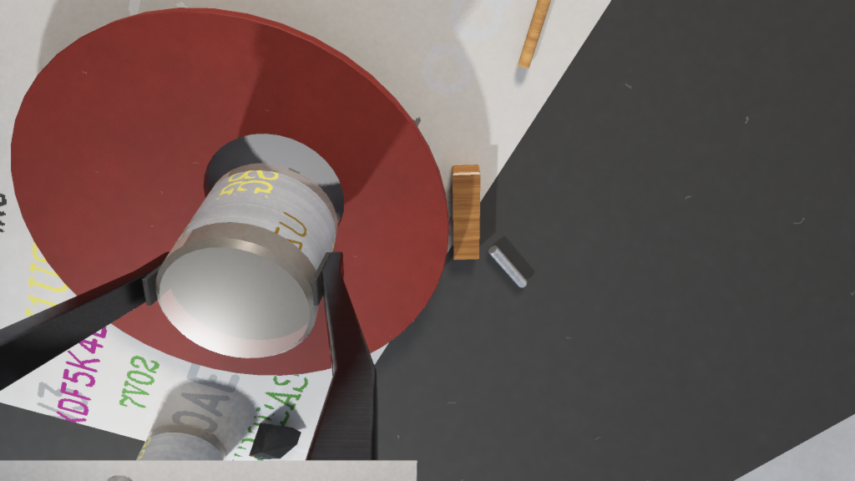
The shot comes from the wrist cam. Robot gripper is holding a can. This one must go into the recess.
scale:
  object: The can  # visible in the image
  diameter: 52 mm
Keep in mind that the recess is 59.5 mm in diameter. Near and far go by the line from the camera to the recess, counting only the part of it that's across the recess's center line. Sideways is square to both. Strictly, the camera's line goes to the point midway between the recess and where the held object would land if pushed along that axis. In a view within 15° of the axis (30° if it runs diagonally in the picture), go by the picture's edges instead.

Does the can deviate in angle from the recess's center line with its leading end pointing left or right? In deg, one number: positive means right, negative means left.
0
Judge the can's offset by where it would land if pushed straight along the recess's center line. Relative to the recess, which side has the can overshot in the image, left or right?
Right
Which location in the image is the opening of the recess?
(274, 198)
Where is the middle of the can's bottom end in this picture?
(274, 218)
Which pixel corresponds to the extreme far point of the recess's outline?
(252, 247)
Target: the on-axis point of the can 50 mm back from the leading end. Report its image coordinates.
(238, 299)
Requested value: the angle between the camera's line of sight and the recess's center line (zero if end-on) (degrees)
34°
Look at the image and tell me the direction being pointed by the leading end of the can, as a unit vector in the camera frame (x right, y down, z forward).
[0.00, -0.57, 0.82]
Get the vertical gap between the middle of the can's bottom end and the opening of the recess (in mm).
14.8 mm
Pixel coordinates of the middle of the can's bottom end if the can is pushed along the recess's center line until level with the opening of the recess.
(282, 199)
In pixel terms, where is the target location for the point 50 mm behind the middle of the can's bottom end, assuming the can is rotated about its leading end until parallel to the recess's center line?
(239, 299)
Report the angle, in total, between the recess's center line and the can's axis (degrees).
0°
